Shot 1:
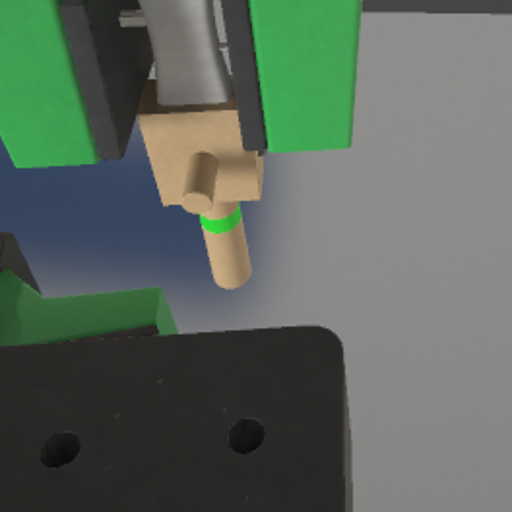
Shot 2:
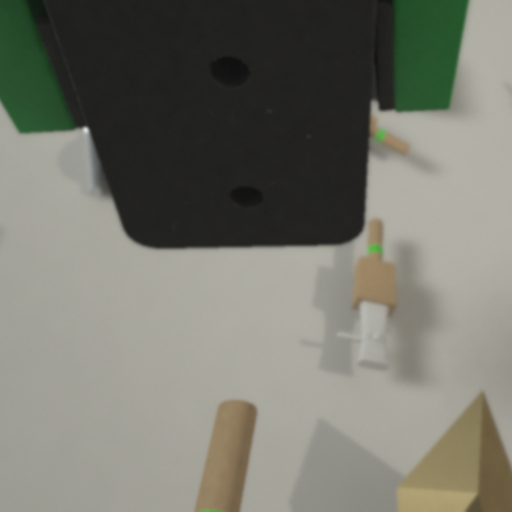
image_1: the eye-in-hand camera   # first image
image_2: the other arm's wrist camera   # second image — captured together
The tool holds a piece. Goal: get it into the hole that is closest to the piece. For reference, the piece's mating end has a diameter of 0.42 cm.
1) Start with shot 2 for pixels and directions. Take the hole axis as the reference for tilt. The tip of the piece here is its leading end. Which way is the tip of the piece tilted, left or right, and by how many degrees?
Right, 5 degrees
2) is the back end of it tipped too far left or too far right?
left
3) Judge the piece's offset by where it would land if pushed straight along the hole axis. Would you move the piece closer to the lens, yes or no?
Yes
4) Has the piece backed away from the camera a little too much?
Yes
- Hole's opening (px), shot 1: (246, 435)
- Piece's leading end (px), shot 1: (232, 274)
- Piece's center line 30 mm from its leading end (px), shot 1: (191, 70)
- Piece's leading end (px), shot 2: (238, 407)
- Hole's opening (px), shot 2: (246, 197)
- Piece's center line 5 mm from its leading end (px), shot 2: (227, 462)
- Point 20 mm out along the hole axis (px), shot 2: (224, 340)
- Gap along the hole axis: 27 mm
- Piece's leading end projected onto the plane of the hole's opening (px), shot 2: (263, 203)
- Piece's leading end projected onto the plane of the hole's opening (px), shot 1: (258, 418)
